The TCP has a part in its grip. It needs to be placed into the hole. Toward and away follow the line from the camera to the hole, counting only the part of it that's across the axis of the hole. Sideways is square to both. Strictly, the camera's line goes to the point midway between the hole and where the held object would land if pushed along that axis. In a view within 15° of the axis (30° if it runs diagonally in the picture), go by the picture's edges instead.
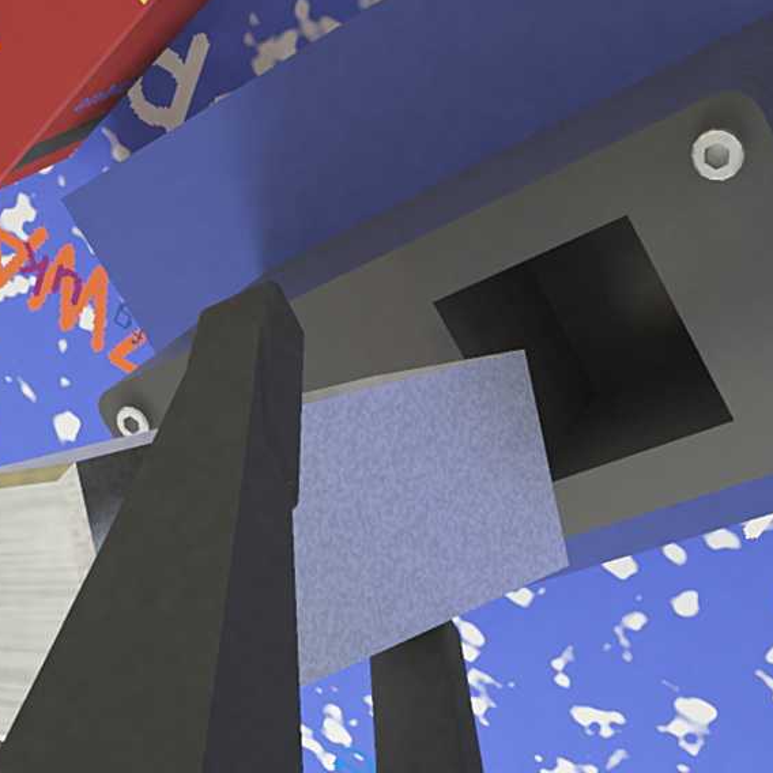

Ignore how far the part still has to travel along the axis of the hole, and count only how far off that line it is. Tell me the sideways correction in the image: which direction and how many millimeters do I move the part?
Right, 3.1 mm

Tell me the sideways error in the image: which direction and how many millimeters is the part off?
Left, 3.1 mm

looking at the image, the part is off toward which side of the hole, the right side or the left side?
the left side

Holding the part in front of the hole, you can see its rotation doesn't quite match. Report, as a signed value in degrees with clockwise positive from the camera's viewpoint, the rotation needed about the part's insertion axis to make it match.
-8 degrees

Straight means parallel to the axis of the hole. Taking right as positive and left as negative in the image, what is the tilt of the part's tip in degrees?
23°

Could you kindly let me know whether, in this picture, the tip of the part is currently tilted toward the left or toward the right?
The tip is tilted toward the right.

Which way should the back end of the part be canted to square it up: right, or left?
It should be canted right.

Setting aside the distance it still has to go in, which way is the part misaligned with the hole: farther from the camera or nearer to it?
Farther

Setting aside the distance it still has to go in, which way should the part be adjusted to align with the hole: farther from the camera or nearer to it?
Nearer
